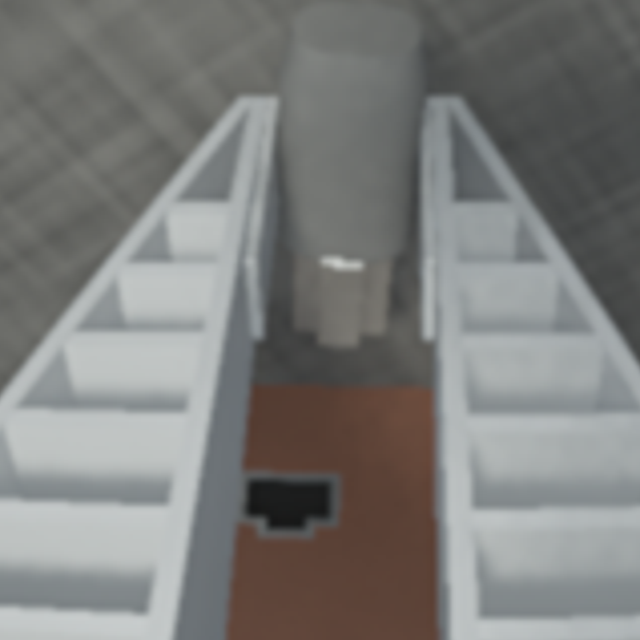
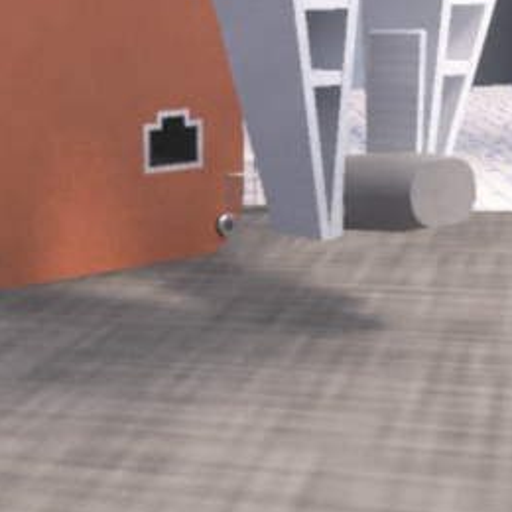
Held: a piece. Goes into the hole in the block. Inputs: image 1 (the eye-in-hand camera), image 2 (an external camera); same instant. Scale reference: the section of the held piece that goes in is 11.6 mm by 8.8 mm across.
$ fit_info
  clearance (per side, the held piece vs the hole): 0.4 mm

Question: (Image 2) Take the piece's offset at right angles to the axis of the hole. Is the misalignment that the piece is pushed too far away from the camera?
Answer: No

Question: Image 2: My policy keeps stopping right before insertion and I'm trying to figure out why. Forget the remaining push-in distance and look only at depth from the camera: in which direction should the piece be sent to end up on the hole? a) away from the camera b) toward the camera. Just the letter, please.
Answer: a

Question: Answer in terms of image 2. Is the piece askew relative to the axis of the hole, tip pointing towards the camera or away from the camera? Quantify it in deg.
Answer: away, 3.8°

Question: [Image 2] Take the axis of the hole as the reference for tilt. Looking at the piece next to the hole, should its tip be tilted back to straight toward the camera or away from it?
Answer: Its tip should be tilted back toward the camera.

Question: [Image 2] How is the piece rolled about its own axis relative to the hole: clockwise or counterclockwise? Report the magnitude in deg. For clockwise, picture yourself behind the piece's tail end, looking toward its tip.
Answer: 0.0°

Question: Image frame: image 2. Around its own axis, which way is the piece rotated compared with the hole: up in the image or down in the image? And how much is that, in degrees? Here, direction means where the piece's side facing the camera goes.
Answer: 0.0°

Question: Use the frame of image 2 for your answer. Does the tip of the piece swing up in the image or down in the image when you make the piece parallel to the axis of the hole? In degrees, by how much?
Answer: up, 4.9°

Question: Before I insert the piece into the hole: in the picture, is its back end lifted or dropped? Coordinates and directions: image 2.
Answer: Lifted

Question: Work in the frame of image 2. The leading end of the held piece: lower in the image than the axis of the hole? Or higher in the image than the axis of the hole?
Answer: lower

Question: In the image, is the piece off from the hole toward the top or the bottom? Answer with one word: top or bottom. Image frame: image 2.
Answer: bottom

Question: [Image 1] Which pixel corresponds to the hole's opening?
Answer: (288, 498)

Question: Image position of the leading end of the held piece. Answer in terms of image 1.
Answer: (339, 314)

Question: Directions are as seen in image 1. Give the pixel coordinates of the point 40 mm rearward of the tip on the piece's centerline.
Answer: (354, 63)

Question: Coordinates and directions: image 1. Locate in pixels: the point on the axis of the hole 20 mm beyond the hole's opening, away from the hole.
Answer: (283, 400)

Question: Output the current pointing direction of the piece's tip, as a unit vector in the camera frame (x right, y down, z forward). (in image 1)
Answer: [-0.07, 0.74, 0.67]

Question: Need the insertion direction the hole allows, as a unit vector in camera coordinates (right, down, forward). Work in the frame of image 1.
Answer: [-0.02, 0.80, 0.60]

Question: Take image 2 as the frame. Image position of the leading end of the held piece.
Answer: (250, 190)

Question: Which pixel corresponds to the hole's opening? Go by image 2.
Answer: (173, 146)

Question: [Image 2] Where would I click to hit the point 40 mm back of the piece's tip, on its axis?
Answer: (420, 192)

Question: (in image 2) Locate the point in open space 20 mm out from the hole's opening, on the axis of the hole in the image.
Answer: (241, 153)

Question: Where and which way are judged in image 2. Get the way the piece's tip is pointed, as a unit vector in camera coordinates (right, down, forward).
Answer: [-0.53, -0.09, 0.84]

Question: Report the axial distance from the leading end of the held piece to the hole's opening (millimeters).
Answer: 31 mm

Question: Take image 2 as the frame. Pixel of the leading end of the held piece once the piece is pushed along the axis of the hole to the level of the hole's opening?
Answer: (144, 175)

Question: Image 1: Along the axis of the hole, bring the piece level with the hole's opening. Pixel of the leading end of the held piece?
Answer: (341, 473)

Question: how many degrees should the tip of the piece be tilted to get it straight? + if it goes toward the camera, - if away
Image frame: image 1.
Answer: +5.7°

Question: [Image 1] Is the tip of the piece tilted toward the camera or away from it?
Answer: away
